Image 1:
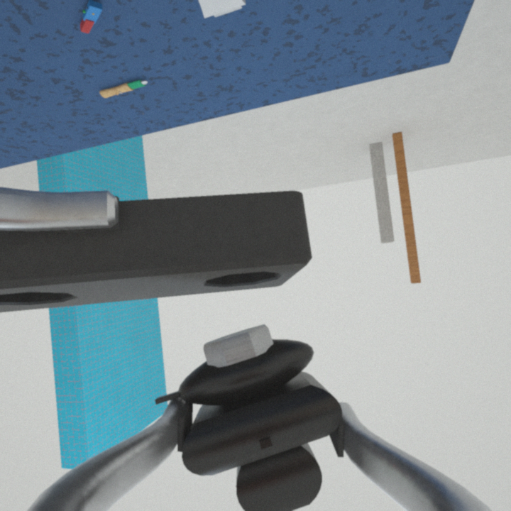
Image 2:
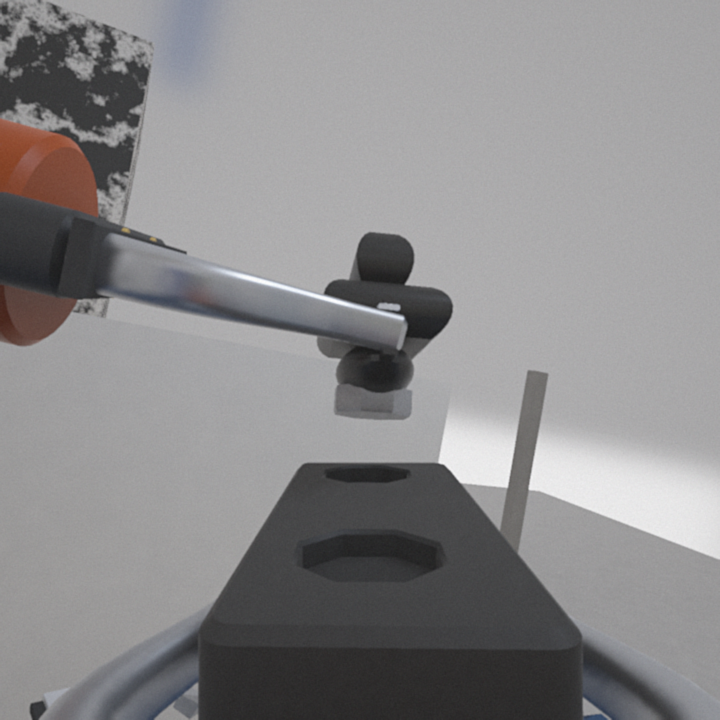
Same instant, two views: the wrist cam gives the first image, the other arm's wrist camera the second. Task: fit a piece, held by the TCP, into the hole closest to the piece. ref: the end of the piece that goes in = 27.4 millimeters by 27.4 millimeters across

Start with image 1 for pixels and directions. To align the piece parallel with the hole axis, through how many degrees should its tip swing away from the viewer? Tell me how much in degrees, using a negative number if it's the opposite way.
5
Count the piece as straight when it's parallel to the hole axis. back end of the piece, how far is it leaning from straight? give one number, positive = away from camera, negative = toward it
+5°
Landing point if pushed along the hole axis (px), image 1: (230, 281)
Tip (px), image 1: (235, 334)
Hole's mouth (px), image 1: (242, 280)
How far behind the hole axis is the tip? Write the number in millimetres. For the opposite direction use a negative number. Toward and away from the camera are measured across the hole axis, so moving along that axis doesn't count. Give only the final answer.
1.1
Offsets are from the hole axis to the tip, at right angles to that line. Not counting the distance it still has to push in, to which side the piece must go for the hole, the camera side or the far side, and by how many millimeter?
To the camera side, 1.1 mm.
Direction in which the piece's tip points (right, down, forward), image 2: [-0.06, 0.97, -0.22]
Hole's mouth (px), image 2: (367, 473)
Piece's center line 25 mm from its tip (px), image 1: (253, 394)
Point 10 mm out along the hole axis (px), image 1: (245, 303)
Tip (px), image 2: (371, 415)
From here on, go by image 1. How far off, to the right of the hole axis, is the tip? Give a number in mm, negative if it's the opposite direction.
-5.4
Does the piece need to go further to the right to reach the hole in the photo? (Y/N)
Y
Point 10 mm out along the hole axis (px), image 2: (366, 446)
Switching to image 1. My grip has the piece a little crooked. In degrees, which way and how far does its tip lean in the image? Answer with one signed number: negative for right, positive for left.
11°
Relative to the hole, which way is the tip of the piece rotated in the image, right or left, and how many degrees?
Left, 11 degrees
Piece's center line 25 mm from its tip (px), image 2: (375, 349)
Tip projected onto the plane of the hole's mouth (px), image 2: (371, 476)
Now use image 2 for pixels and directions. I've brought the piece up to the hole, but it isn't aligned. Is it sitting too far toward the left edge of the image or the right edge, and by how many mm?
The right edge, 1.7 mm
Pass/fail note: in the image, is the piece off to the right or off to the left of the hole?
Off to the right
